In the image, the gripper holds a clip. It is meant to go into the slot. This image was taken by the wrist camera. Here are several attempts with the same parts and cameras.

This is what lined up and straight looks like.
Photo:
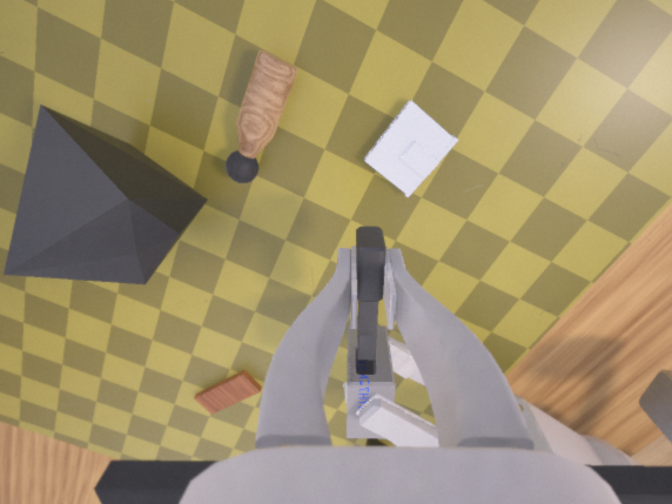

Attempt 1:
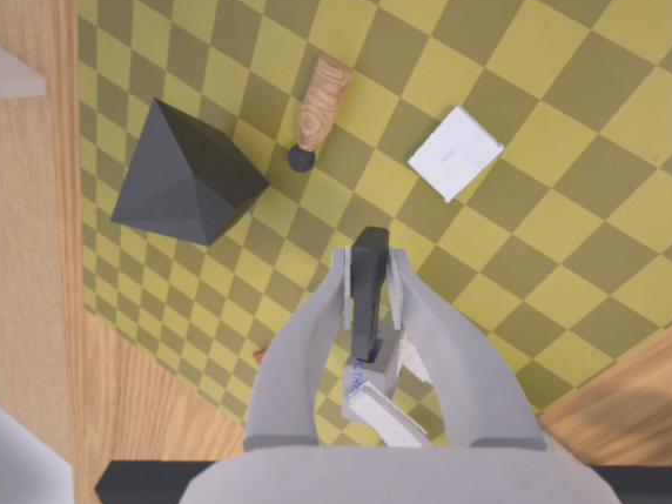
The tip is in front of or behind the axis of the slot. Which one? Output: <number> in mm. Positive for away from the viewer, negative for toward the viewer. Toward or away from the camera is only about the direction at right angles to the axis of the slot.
-9.0

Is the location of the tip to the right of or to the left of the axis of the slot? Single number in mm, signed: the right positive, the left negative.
-2.6

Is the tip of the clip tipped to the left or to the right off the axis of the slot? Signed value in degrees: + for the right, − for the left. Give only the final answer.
-0.7

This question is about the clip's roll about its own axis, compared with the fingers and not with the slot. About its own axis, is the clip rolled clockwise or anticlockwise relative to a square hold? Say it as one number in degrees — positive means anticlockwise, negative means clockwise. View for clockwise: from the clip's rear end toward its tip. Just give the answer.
-17.3

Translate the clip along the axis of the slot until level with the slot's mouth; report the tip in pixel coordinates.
[363, 361]

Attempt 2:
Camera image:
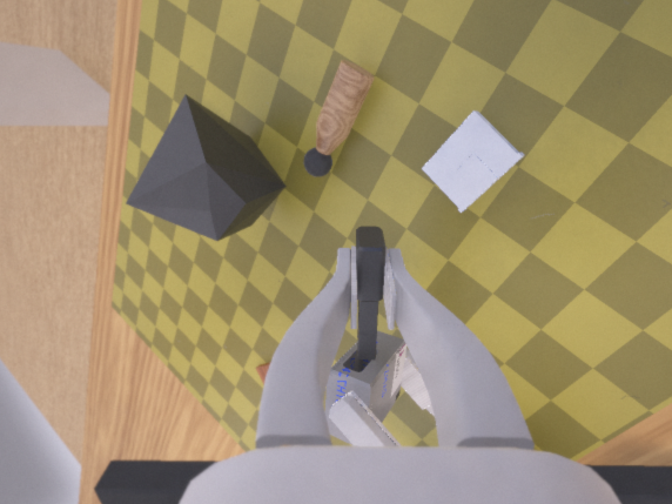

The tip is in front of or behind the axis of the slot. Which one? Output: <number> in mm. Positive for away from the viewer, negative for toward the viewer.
3.2

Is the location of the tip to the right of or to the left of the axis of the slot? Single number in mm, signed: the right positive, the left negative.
1.6

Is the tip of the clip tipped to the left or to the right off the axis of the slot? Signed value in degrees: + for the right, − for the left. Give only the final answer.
2.7

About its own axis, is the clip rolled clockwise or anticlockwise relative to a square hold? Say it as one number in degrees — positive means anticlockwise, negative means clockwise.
0.0

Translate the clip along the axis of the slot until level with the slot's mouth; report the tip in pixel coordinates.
[365, 354]

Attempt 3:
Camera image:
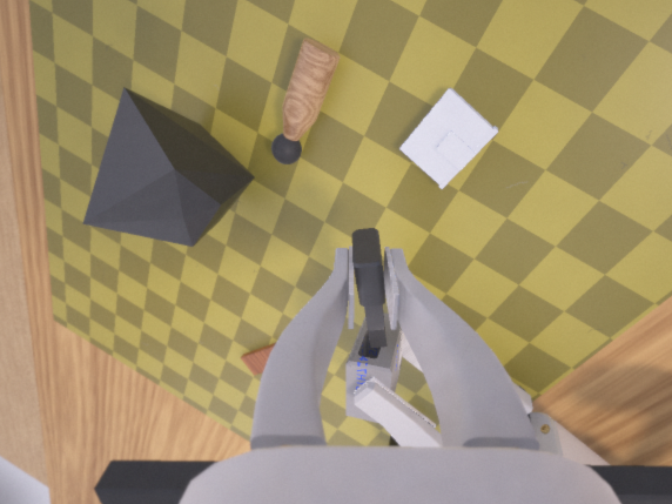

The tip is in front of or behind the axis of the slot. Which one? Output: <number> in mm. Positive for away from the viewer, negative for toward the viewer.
4.1

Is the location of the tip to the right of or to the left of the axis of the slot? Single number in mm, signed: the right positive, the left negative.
2.3

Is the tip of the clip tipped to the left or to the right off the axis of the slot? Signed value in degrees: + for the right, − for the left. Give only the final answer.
6.5

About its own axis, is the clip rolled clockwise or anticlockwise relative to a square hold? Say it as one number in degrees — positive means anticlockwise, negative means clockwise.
1.0

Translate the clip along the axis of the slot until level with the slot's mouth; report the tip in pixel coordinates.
[377, 337]

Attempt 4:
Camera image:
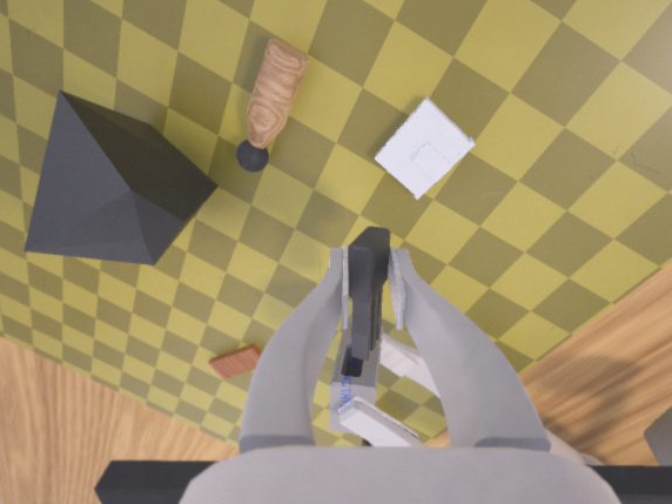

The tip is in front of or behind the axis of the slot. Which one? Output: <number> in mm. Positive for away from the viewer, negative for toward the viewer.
-0.8

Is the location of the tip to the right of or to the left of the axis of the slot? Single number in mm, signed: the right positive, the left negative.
5.2

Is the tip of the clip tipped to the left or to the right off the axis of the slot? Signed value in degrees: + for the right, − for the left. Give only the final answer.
1.9

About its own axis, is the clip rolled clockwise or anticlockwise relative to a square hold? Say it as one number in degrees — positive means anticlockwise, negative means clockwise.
-22.2

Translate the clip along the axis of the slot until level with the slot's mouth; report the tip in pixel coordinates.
[364, 362]

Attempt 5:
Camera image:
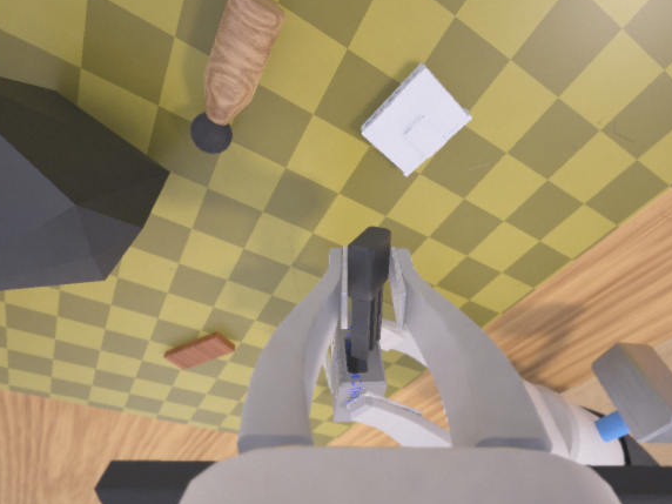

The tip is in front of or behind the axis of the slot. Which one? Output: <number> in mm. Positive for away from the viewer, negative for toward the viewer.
2.7

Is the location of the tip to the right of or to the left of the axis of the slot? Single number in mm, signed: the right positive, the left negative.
3.8

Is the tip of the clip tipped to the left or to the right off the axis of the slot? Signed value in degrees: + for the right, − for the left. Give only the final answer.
7.7

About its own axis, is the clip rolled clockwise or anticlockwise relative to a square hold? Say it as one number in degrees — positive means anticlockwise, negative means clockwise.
-24.4

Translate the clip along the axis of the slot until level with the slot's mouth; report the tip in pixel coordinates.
[365, 350]
